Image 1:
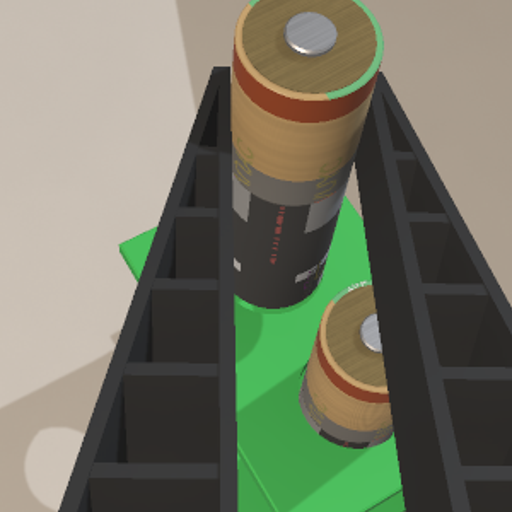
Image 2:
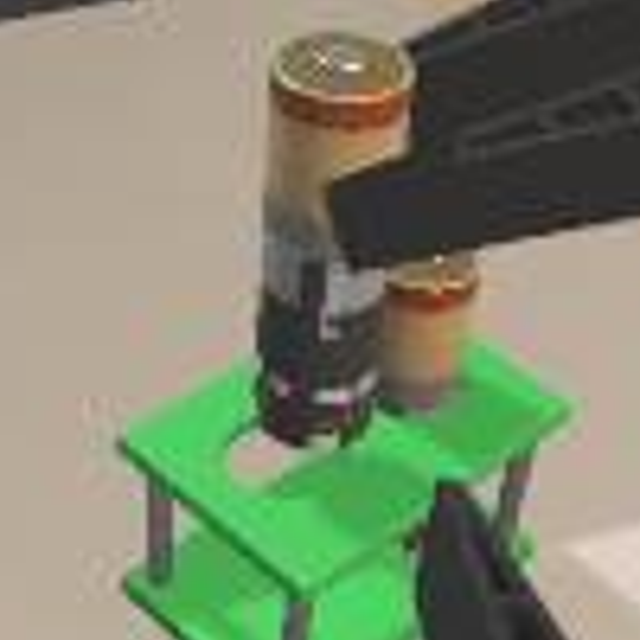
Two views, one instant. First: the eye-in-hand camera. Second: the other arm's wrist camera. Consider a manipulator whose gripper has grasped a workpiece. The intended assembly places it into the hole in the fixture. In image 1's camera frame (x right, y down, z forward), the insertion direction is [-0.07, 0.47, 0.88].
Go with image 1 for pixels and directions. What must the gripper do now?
Move the workpiece 4.4 mm to the far side. Then guide it straight in.
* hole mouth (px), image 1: (270, 265)
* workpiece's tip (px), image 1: (271, 261)
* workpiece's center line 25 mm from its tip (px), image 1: (282, 198)
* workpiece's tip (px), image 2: (312, 411)
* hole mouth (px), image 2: (283, 454)
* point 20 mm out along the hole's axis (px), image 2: (290, 370)
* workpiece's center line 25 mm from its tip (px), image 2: (322, 300)
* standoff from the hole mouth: 10.4 mm
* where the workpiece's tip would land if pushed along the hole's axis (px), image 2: (308, 453)
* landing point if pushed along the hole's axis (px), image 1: (267, 283)
